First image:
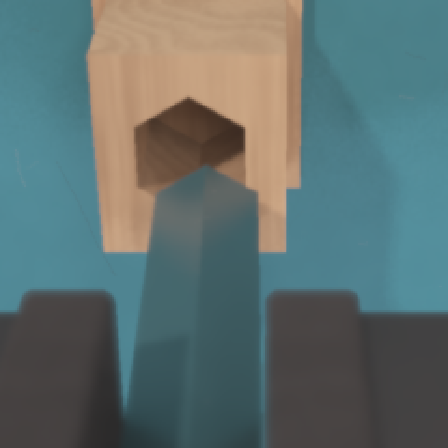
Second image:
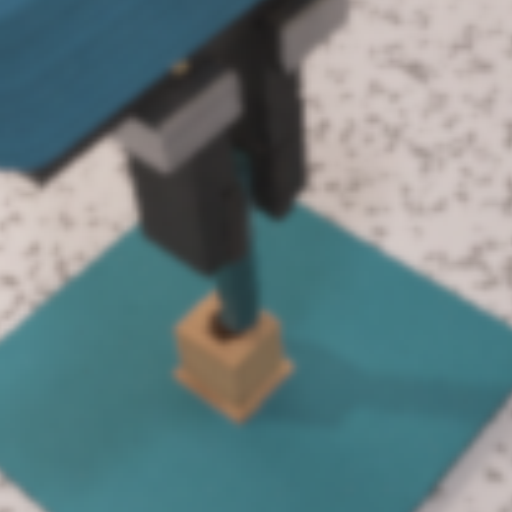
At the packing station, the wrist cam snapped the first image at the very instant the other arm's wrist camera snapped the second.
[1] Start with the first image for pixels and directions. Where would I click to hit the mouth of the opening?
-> [190, 158]
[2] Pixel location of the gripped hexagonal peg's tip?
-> [208, 219]
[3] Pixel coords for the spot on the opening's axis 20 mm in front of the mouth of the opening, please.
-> [179, 242]
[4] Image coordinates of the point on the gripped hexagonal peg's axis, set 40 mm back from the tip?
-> [195, 440]
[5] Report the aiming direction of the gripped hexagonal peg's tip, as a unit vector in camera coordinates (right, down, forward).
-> [-0.02, -0.58, 0.81]
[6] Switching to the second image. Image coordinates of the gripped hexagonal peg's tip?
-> [241, 316]
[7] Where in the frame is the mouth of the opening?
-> [226, 324]
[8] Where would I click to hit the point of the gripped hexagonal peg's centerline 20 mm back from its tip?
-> [236, 270]
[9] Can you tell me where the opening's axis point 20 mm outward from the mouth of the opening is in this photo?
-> [220, 280]
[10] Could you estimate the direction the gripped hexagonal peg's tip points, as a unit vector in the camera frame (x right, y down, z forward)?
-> [0.07, 0.70, 0.71]
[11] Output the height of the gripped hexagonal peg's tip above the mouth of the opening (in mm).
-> 6 mm
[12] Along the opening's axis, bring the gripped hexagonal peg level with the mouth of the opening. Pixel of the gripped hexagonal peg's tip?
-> [243, 328]
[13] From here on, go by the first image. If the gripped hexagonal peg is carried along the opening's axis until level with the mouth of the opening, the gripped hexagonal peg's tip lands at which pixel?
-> [210, 197]
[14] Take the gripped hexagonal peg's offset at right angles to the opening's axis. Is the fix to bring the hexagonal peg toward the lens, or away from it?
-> Toward the lens, 4 mm.
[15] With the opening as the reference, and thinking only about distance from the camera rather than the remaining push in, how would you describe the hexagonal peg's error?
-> Further from the camera than the target
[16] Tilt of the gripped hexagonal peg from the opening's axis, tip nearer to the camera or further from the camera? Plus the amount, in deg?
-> 0°
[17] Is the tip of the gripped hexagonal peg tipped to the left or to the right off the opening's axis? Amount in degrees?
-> left, 1°
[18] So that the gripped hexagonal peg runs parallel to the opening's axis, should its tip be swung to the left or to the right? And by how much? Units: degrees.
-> right, 1°
